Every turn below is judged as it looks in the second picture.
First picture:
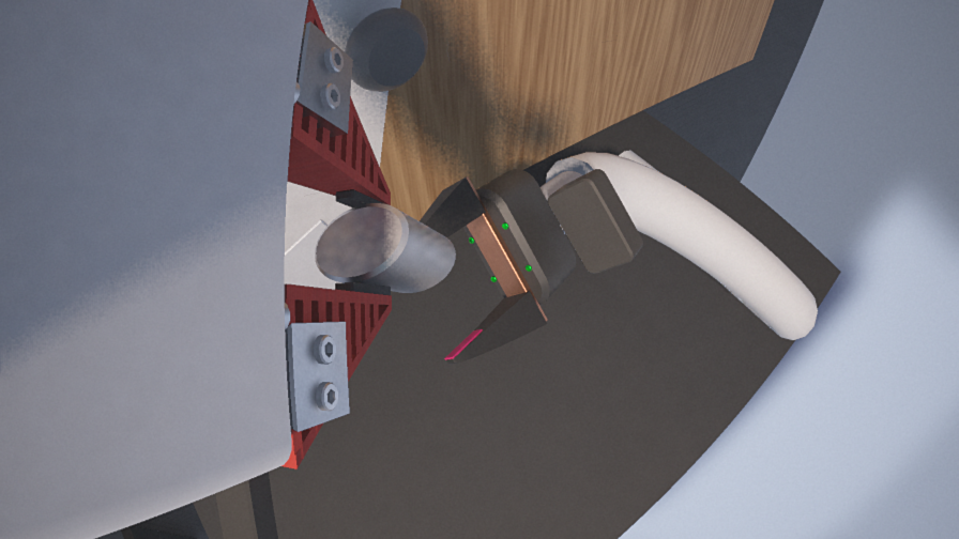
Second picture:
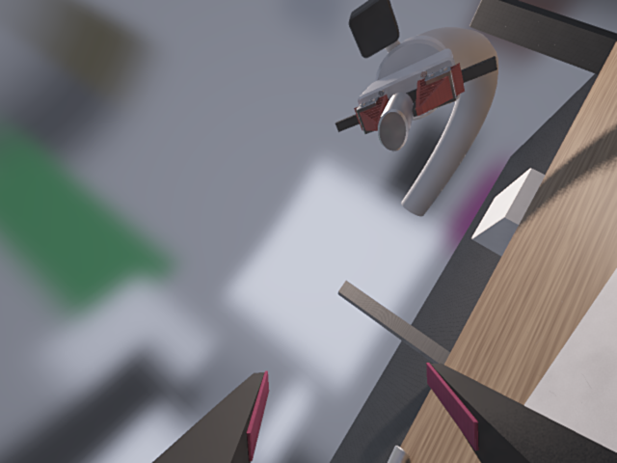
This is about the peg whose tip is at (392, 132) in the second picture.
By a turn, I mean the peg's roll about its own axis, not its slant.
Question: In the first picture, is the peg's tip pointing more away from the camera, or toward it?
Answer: Away
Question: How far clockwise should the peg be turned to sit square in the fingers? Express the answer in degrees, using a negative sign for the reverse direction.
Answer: -16
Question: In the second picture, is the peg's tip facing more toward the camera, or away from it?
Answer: Toward
